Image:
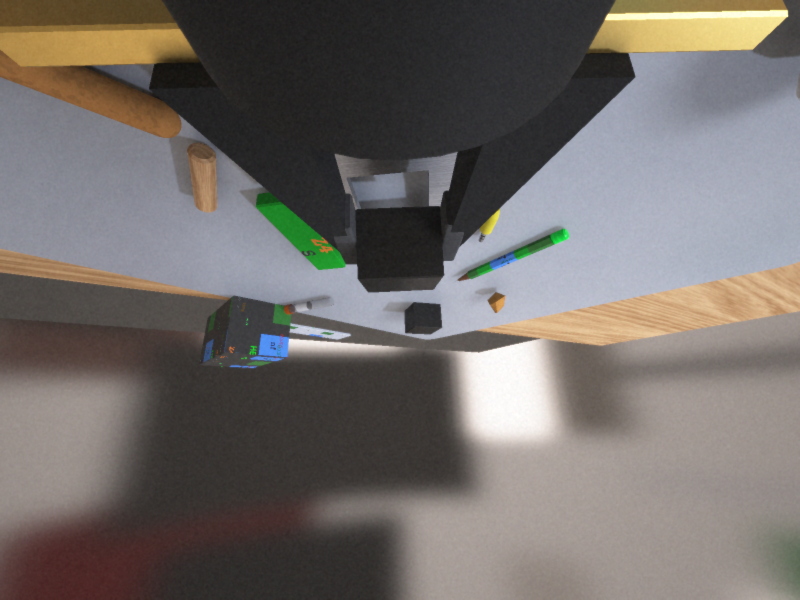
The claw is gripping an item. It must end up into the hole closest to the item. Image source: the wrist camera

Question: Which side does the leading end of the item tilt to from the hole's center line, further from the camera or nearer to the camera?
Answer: Nearer
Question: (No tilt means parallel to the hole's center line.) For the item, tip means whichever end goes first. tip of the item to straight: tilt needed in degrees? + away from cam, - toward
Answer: +13°
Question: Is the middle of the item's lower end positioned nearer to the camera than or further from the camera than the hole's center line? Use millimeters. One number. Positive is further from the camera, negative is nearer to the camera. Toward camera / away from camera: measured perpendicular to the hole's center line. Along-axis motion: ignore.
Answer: -9.0
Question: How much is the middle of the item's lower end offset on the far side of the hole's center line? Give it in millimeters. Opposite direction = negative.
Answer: -9.0
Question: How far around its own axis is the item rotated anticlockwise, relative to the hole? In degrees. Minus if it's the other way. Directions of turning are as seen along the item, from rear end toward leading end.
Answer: -5
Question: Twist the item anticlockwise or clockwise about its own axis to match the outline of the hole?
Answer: Anticlockwise
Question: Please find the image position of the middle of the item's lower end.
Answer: [398, 222]
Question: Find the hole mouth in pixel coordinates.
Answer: [392, 201]
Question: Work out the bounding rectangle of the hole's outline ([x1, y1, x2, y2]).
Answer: [346, 170, 429, 225]
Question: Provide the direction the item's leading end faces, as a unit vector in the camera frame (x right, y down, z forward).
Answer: [-0.05, -0.99, 0.10]
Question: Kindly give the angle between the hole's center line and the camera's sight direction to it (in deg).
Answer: 52°
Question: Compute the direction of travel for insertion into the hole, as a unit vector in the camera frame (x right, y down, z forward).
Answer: [-0.03, -0.95, 0.32]
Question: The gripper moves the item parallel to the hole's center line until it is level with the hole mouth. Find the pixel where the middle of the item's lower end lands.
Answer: [397, 188]
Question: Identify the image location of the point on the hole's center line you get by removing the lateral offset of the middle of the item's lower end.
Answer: [393, 233]
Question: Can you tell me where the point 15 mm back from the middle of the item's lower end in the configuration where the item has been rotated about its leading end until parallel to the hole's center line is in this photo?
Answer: [399, 251]
